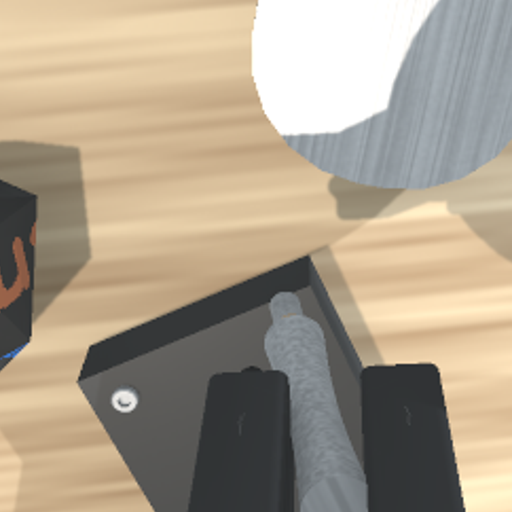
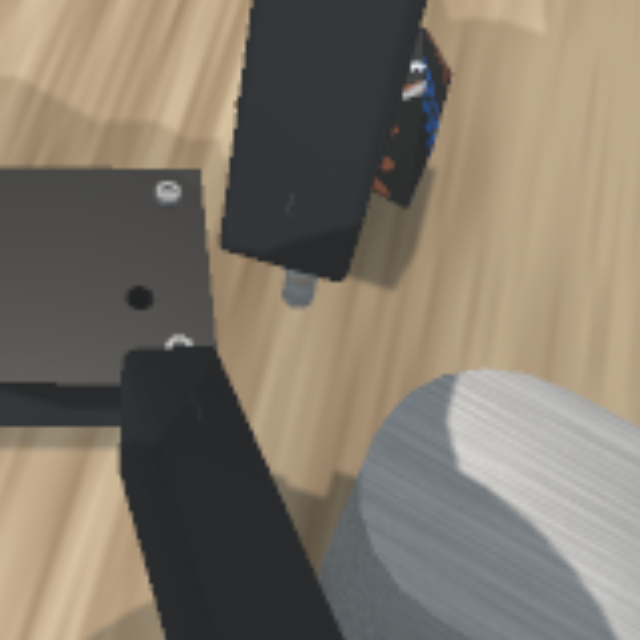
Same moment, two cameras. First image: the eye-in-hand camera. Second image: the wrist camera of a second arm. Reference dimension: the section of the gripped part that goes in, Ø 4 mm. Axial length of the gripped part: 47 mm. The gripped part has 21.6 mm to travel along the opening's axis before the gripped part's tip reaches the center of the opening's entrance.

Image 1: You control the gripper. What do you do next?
Tilt the gripped part's tail end 7 deg to the left, pivoting on its tip. Shift the gripped part 4.1 mm to the left and 22.7 mm away from the viewer. Then guide it straight in.
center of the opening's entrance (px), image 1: (252, 378)
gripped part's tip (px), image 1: (284, 304)
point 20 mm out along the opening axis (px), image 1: (247, 445)
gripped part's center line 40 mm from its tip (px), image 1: (328, 471)
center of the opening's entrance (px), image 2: (139, 298)
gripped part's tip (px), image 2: (297, 295)
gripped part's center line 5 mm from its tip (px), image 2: (301, 277)
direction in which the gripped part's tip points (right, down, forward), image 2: [0.09, 0.51, 0.85]
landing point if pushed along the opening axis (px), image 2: (274, 381)
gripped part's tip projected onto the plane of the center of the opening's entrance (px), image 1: (285, 244)
